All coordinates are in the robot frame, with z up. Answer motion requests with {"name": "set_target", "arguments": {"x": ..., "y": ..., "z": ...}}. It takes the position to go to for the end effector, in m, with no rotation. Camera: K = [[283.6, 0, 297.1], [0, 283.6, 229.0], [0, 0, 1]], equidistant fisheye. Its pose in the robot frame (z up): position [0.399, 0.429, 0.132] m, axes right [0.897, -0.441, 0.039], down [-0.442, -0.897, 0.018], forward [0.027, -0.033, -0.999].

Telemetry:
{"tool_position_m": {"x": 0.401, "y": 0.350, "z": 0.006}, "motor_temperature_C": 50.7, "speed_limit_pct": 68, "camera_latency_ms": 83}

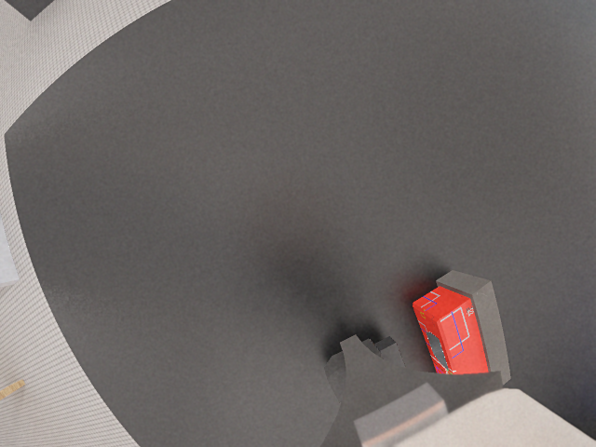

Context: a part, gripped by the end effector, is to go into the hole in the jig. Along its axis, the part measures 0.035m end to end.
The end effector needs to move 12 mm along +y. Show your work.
Now at {"x": 0.401, "y": 0.350, "z": 0.006}
Move by {"x": 0.000, "y": 0.012, "z": 0.000}
x: 0.401 + 0.000 = 0.401
y: 0.350 + 0.012 = 0.362
z: 0.006 + 0.000 = 0.006
=> {"name": "set_target", "arguments": {"x": 0.401, "y": 0.362, "z": 0.006}}
